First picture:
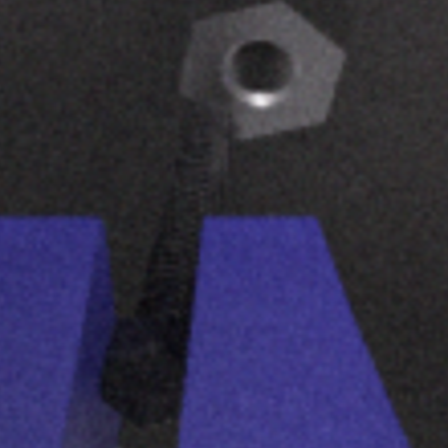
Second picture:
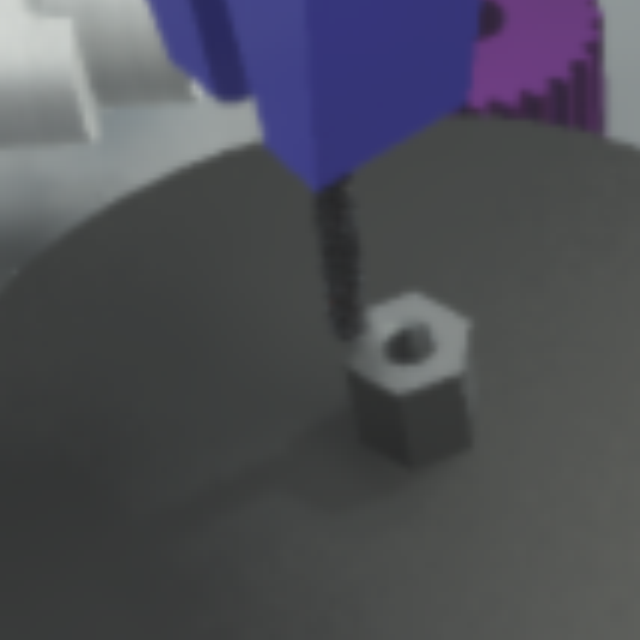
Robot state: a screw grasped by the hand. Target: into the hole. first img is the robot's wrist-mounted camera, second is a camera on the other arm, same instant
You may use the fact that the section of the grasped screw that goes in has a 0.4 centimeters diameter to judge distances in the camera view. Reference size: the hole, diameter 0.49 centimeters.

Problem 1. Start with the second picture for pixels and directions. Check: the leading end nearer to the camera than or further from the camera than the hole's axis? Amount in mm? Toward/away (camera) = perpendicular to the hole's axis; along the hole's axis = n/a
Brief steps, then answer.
The second picture: leading end at (349, 329), hole at (407, 342)
The first picture: leading end at (212, 124), hole at (261, 72)
Let g be the gap along the axis, d the offset away from the second picture's camera, and s the offset to the right in the second picture
s ≈ -5.2 mm
In the second picture it looks 1.8 mm out along the axis: 0.72 g + 0.69 d + 0.01 s = 1.8
In the first picture it looks -3.4 mm across the axis (right is positive): -0.91 d + 0.41 s = -3.4
Solving: g = 1.2 mm, d = 1.4 mm
Answer: 1.4 mm further

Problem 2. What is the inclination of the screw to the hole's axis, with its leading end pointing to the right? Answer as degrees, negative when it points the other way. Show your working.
Leading end at (349, 329)
10 mm back along its center line: (337, 234)
If it were straight, that would be at (332, 243)
The difference has a component of 6.5 px to the right
At about 11.04 px/mm, that's 6.5 / 11.04 = 0.6 mm
Its back end leans asin(0.6 / 10) = 3° that way, so its leading end points to the left
Answer: -3

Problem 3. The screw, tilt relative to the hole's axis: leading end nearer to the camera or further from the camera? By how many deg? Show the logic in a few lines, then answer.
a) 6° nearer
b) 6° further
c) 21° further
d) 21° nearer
Leading end at (349, 329)
10 mm back along its center line: (337, 234)
If it were straight, that would be at (332, 243)
The difference has a component of 8.2 px further from the camera
At about 7.99 px/mm, that's 8.2 / 7.99 = 1.0 mm
Its back end leans asin(1.0 / 10) = 6° that way, so its leading end points nearer to the camera
Answer: a

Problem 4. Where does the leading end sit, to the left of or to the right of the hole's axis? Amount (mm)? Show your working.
Leading end at (349, 329), hole at (407, 342)
Gap along the axis ≈ 1.4 mm
Pushed straight in, it lands at (351, 340)
Its miss has a component of 54.0 px to the left
Scale that way ≈ 10.43 px/mm
Offset = 54.0 / 10.43 = 5.2 mm
Answer: 5.2 mm left
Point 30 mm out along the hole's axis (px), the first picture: (240, 349)
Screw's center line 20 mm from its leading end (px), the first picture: (175, 278)
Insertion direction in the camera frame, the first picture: [0.00, -0.68, 0.73]
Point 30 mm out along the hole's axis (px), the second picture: (360, 60)
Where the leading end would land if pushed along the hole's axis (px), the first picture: (213, 113)
